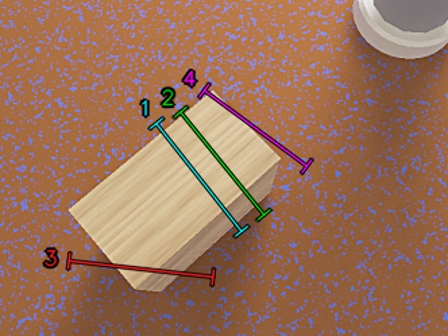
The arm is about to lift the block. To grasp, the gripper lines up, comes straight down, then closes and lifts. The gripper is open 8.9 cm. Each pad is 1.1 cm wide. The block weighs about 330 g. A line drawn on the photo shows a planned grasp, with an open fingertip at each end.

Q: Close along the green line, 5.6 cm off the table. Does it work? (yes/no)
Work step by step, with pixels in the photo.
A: Open fingertips: [180, 112] and [263, 214]
Way in: clear.
The fingers overlap it by 2.6 cm from their tips.
Width at the pads: 6.0 cm
Once gripped, the pads press on it about 5° from head-on.
Weight: about 330 g
Center of mass: [184, 199], 3.3 cm horizontally from the middle of where it's gripped
The pads can hold that.
Answer: yes
